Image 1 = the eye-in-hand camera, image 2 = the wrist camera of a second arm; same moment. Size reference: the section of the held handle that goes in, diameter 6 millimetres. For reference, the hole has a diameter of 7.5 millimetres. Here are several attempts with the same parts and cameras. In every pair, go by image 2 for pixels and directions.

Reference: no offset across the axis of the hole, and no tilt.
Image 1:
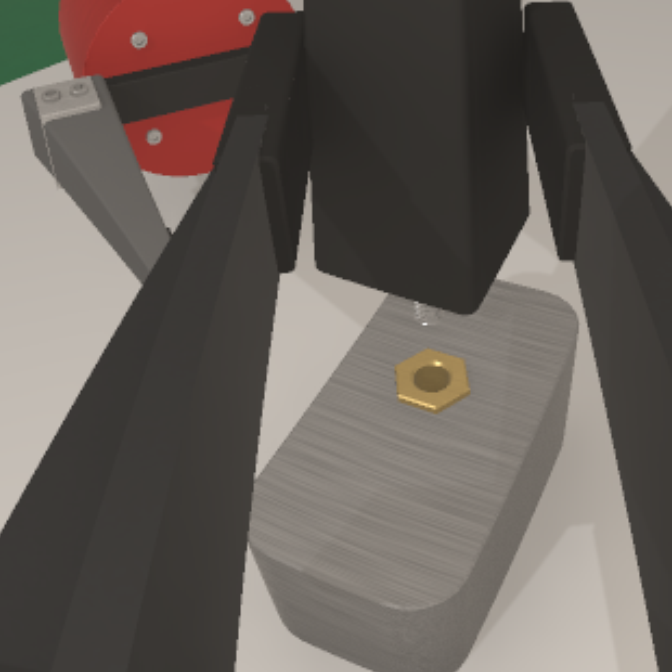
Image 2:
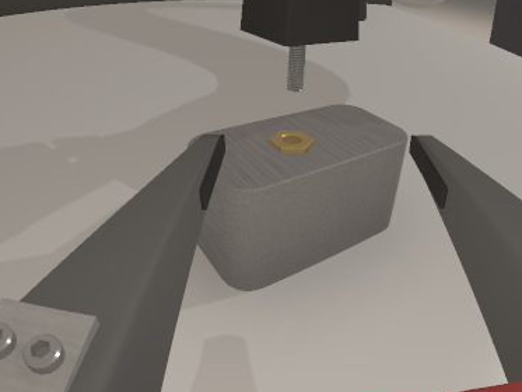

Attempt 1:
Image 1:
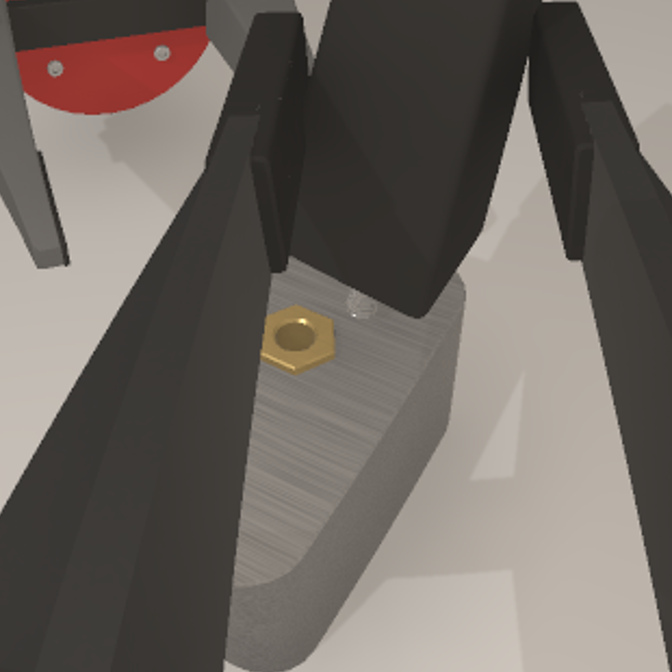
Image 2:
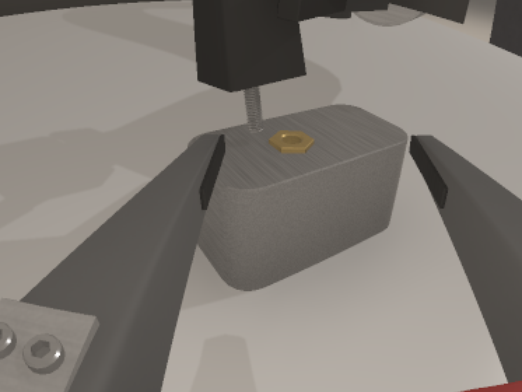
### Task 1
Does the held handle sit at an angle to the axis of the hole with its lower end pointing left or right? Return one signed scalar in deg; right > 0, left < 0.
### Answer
8
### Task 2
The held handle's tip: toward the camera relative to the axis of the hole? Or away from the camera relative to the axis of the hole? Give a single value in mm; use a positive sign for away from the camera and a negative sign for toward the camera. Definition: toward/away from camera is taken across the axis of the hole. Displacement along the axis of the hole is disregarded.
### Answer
1.4
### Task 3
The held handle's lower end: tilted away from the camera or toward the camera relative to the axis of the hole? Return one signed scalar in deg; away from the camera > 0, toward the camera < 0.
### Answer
-5
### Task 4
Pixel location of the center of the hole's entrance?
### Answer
(291, 138)
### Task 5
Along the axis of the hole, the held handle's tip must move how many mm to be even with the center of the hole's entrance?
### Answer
2.4 mm
